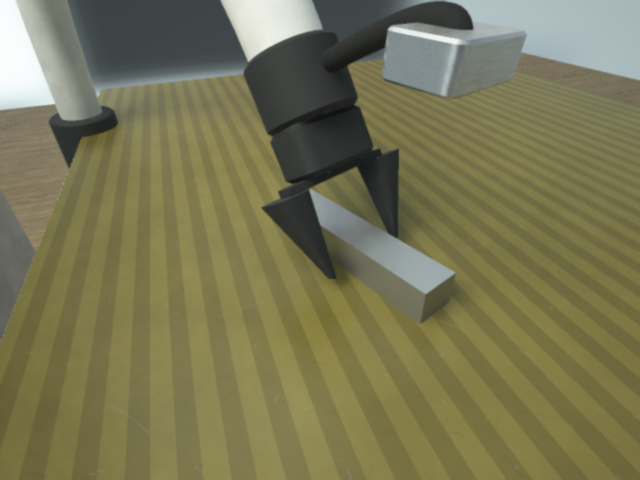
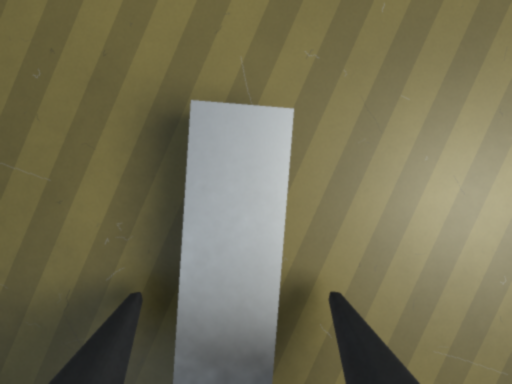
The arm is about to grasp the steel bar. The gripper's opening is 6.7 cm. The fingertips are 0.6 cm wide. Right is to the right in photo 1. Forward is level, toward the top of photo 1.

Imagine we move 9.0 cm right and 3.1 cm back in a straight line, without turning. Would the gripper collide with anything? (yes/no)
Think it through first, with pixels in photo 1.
Path of the gripper's tip: (365, 257) to (496, 282)
Height above the table: 1.1 cm to 1.1 cm
After 4.0 cm, a finger hits the steel bar at (391, 289).
Answer: yes
